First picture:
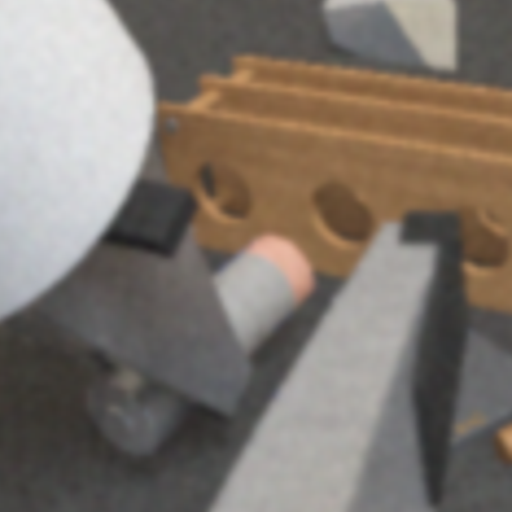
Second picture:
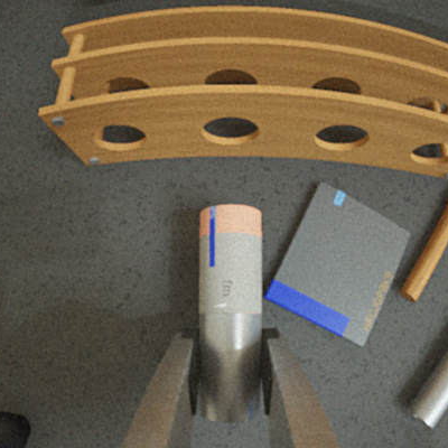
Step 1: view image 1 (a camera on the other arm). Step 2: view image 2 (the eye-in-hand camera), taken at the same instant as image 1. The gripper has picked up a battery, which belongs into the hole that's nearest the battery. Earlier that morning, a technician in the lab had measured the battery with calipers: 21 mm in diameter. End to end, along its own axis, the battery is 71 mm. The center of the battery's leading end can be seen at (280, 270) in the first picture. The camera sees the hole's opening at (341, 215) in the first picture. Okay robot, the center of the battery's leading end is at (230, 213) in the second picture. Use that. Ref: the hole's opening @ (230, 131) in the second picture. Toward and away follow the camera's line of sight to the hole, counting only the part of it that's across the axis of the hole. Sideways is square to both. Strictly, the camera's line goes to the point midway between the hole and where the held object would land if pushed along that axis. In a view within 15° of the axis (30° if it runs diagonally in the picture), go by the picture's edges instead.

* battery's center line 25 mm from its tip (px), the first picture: (228, 318)
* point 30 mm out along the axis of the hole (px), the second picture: (230, 204)
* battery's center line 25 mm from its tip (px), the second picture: (230, 284)
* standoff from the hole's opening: 33.1 mm
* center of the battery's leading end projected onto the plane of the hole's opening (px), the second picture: (230, 131)
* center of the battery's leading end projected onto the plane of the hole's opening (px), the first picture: (341, 215)
